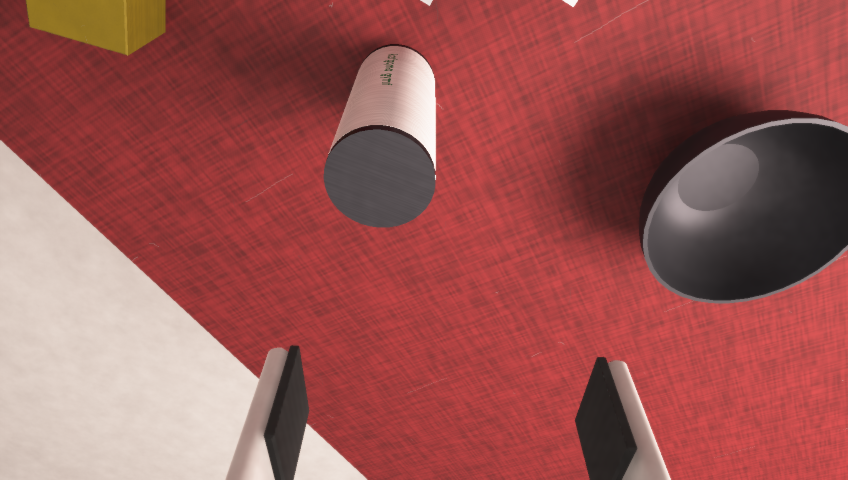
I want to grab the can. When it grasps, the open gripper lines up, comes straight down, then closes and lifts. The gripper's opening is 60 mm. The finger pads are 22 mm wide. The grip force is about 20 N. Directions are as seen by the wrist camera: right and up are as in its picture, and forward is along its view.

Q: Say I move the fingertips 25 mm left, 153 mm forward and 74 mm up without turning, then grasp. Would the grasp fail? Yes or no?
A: No

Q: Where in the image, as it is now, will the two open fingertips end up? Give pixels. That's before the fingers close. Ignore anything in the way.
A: (325, 153) and (442, 158)

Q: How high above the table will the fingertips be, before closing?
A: 109 mm

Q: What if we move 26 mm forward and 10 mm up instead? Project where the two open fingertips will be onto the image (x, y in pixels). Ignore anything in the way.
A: (327, 312) and (553, 321)

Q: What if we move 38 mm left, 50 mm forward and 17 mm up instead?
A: (220, 279) and (413, 287)

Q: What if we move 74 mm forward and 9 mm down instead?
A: (352, 349) and (520, 355)

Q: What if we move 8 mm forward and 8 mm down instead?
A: (313, 405) and (574, 414)

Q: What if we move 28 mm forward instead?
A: (329, 350) and (551, 358)

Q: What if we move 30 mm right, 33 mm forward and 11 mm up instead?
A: (441, 309) and (656, 317)

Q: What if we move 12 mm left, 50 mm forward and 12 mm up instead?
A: (304, 297) and (497, 304)

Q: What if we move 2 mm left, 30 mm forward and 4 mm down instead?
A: (322, 363) and (542, 371)
